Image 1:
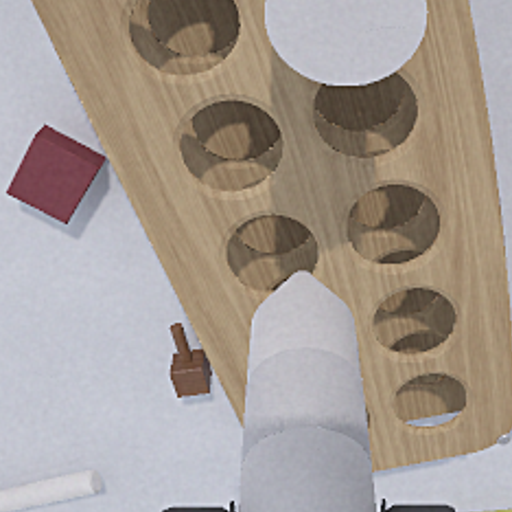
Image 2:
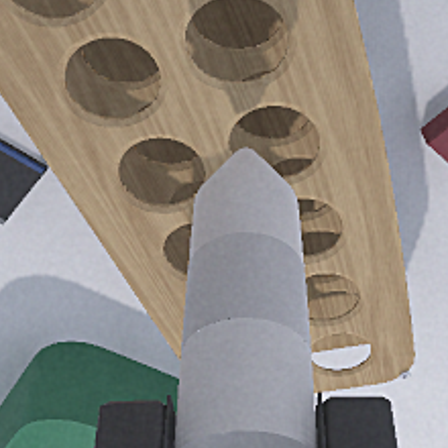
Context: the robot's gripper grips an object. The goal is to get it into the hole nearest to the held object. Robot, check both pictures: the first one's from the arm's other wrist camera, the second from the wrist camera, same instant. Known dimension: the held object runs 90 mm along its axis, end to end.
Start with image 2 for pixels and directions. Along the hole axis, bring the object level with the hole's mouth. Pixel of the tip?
[245, 139]
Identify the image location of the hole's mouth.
[274, 146]
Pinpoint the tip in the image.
[245, 157]
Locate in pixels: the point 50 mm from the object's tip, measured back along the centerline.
[246, 292]
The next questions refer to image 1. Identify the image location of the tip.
[301, 280]
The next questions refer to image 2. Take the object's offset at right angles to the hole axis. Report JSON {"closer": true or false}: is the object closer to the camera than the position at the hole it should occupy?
{"closer": true}
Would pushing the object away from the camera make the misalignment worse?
No
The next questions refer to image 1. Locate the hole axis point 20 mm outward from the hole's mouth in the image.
[270, 296]
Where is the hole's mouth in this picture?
[272, 257]
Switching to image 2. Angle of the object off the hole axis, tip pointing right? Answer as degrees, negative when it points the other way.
-0.1
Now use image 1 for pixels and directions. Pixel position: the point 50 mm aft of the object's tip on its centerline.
[305, 409]
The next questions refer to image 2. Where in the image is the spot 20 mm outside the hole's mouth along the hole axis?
[277, 188]
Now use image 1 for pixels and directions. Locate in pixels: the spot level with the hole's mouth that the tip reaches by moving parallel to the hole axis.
[301, 264]
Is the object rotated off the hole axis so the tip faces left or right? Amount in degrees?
Right, 0.1 degrees
